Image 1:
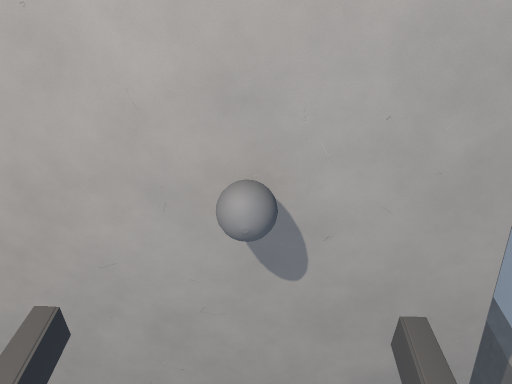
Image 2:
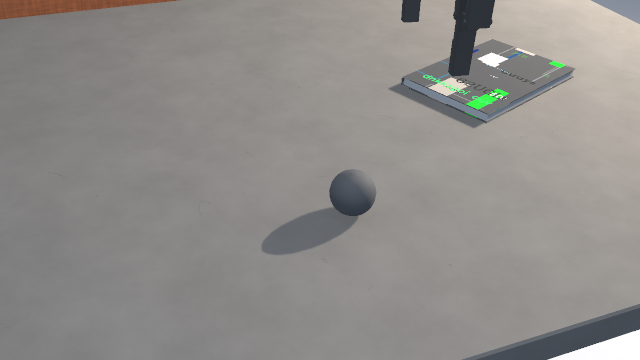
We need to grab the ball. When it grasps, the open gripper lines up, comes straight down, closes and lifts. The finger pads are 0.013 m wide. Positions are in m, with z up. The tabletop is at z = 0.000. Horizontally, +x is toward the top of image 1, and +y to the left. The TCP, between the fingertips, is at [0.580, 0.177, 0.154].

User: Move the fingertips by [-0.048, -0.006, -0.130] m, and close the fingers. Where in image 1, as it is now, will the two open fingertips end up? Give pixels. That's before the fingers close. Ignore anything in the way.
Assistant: [181, 201] and [336, 204]

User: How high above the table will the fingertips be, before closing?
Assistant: 0.025 m

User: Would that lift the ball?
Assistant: Yes

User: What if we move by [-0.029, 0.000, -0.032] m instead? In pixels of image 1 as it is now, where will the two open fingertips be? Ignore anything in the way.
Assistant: [118, 300] and [360, 307]

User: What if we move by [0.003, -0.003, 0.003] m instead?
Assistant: [68, 323] and [411, 333]

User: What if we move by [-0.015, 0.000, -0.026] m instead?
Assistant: [106, 289] and [368, 296]
